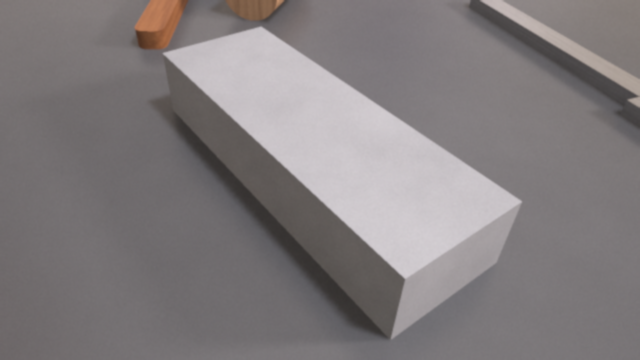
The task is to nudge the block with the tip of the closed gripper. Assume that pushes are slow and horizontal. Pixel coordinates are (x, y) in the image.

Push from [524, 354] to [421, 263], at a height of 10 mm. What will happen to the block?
It slides along with almost no turn.
